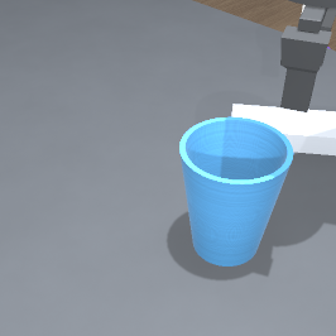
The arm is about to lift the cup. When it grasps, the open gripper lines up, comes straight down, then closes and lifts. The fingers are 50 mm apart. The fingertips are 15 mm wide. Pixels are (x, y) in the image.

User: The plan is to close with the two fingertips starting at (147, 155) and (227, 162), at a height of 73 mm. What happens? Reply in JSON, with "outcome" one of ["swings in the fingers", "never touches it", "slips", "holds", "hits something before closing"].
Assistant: {"outcome": "holds"}
